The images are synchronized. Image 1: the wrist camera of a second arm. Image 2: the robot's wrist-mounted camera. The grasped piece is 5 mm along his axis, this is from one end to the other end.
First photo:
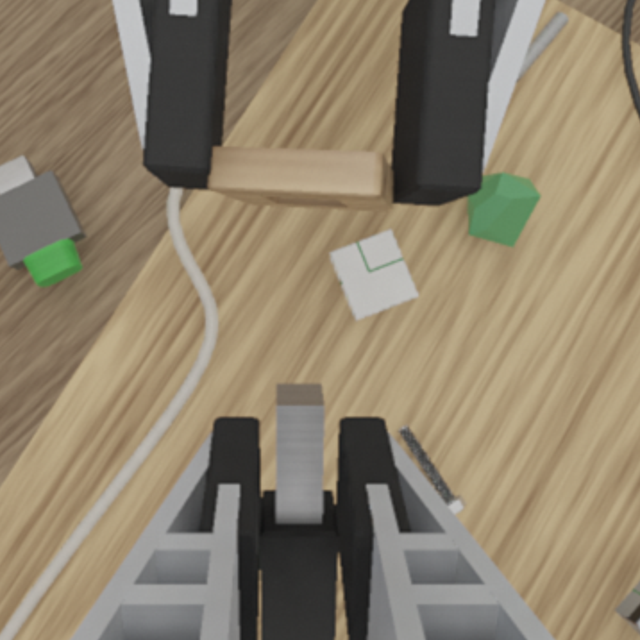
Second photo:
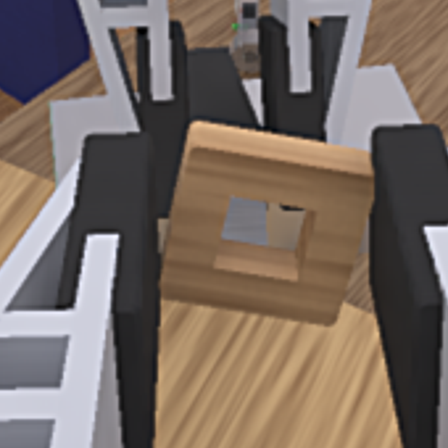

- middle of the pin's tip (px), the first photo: (299, 394)
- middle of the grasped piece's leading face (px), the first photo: (306, 201)
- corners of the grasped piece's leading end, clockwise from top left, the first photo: (205, 189), (379, 197), (392, 212), (248, 205)
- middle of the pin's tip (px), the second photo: (240, 222)
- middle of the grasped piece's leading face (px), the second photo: (262, 210)
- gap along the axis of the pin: 3.13 cm
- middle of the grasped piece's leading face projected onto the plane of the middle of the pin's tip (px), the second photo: (235, 128)
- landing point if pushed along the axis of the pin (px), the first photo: (302, 439)
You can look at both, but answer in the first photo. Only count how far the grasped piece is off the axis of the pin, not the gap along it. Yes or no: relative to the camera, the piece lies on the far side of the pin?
No
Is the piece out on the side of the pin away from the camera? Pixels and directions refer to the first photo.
No
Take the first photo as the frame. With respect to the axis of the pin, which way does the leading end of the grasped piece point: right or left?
left
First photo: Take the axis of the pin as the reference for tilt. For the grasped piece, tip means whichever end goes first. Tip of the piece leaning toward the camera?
Yes
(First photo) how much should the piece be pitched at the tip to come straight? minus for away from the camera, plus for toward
-18°
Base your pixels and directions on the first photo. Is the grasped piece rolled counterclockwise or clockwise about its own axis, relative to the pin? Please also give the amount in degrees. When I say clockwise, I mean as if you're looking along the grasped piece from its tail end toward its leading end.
clockwise, 13 degrees
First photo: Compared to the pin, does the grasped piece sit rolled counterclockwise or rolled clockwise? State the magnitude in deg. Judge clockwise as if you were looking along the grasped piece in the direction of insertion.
clockwise, 13 degrees
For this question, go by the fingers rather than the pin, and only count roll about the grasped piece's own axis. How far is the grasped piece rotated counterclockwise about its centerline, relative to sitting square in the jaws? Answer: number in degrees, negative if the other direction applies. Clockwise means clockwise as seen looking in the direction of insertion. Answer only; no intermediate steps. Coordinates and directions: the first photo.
-13
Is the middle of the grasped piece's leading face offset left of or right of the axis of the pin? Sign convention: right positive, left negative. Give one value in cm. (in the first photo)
+0.05
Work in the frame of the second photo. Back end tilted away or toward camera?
away
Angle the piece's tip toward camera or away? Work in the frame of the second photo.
away
